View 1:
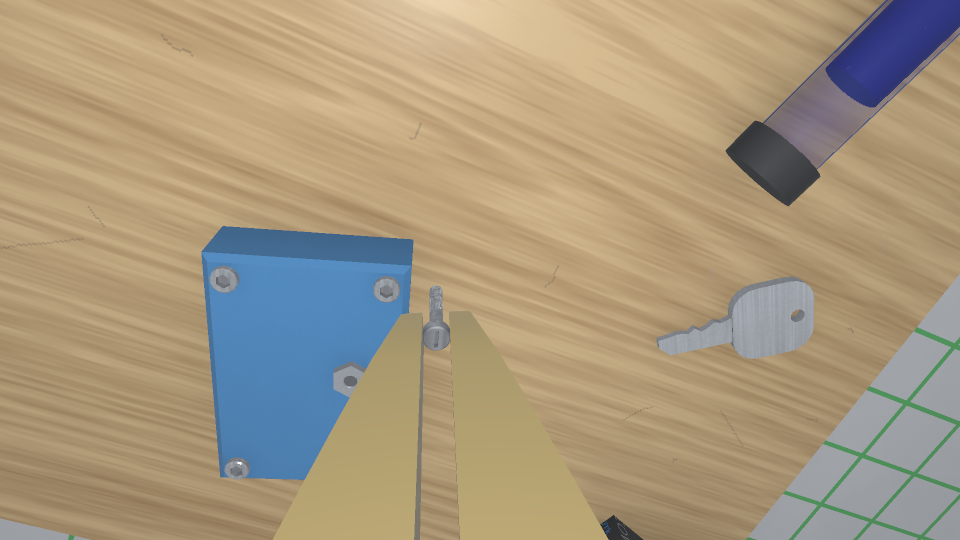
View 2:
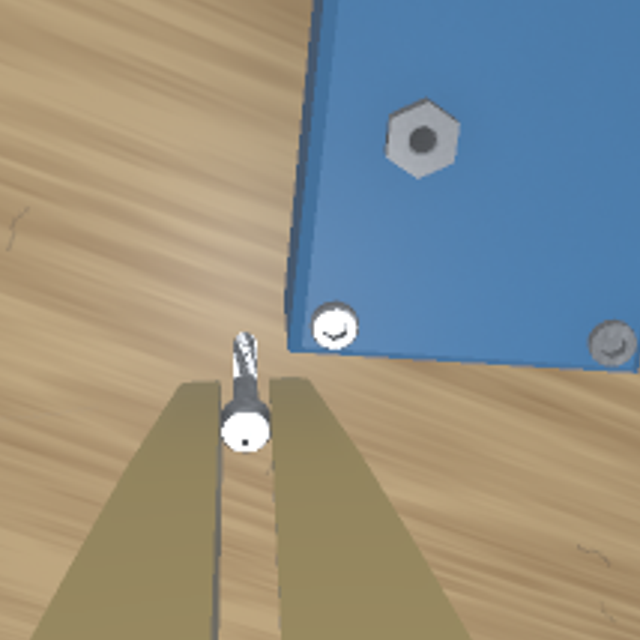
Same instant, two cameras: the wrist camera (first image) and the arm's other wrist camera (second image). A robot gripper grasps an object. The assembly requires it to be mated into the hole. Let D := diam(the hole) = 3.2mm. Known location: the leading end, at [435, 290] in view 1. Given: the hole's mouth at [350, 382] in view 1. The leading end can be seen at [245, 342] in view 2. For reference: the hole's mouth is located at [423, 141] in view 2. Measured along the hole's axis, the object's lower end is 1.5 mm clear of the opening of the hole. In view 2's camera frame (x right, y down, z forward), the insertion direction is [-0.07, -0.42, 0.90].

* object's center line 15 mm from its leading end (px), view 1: [436, 322]
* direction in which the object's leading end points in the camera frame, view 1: [-0.07, -0.42, 0.90]
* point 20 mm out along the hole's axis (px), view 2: [449, 197]
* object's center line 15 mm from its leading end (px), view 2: [245, 400]
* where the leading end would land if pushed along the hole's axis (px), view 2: [245, 337]
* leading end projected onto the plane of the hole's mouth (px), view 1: [435, 287]
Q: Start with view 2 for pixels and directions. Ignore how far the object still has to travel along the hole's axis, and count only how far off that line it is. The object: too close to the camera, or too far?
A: Too far
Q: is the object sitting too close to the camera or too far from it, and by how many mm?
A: too far from the camera, 21.4 mm
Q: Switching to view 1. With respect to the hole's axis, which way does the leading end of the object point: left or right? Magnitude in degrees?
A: 0 degrees
